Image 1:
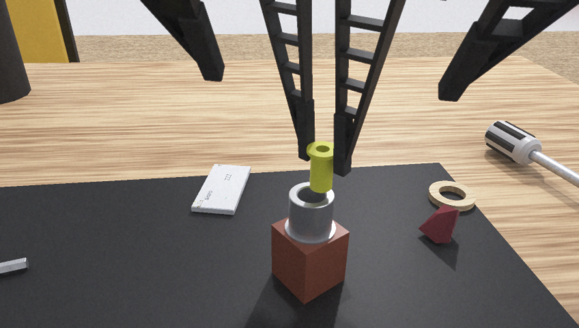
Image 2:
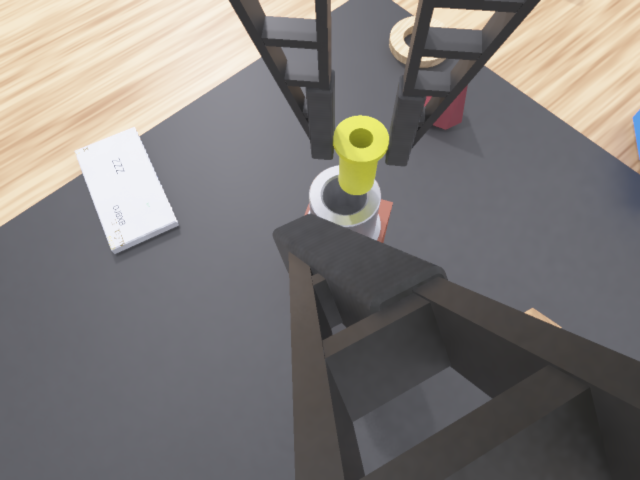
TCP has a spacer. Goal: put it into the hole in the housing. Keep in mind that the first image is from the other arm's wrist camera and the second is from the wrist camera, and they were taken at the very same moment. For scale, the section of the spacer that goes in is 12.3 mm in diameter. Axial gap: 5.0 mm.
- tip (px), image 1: (320, 186)
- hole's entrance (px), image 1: (311, 194)
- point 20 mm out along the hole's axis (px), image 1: (313, 162)
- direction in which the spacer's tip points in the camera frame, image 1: [-0.01, 0.85, 0.52]
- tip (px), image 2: (356, 179)
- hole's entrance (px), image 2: (344, 194)
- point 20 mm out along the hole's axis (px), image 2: (346, 161)
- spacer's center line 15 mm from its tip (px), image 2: (359, 154)
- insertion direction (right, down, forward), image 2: [0.02, 0.43, 0.90]
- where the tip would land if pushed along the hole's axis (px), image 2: (355, 187)
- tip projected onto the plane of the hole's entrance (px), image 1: (320, 194)

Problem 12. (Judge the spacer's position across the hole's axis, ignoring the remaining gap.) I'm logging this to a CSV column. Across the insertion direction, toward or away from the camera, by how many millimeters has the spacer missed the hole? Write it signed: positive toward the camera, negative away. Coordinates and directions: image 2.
-3.2

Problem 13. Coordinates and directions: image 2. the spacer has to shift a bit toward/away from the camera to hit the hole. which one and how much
toward, 3.2 mm

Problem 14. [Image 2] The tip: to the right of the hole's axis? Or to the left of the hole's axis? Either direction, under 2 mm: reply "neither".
right

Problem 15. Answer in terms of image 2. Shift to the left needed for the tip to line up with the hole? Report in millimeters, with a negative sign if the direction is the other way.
3.6

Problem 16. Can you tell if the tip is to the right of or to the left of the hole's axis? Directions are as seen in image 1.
right

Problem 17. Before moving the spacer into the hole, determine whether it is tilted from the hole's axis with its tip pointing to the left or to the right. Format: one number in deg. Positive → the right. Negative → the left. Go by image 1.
0
